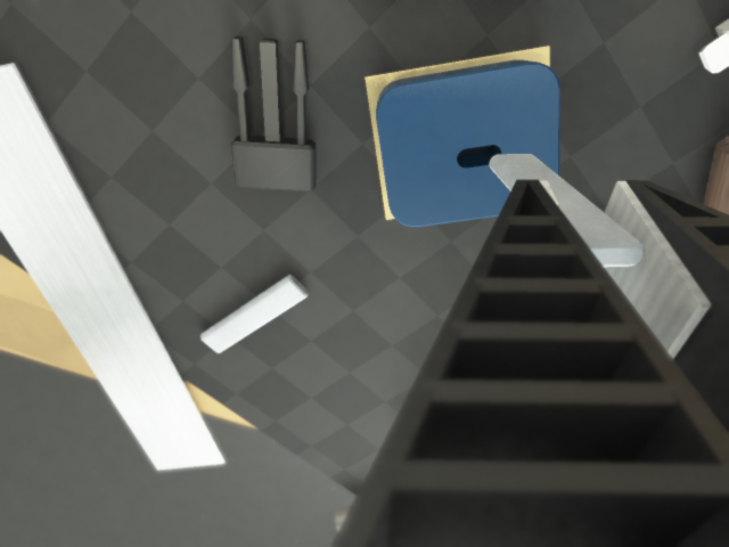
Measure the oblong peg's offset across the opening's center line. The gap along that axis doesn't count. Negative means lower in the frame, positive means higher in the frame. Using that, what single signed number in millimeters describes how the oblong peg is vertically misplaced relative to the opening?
+3.3 mm

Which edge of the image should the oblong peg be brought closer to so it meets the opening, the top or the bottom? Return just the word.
bottom

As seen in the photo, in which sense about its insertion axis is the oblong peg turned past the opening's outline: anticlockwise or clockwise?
clockwise

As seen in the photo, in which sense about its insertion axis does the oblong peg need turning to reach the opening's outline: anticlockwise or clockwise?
anticlockwise

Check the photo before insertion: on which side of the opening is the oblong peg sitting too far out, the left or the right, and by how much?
The right, 3.7 mm

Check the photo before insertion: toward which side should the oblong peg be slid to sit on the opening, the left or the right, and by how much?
The left, 3.7 mm

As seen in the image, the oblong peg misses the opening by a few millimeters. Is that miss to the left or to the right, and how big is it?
To the right, 3.7 mm

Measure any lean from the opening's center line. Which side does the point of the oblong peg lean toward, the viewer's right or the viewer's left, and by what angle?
The viewer's left, 4.7°

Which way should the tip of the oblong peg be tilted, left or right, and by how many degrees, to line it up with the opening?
Right, 4.7 degrees

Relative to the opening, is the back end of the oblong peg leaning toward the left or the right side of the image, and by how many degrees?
Toward the right side, 4.7 degrees

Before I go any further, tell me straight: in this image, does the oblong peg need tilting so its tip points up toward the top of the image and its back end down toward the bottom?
No
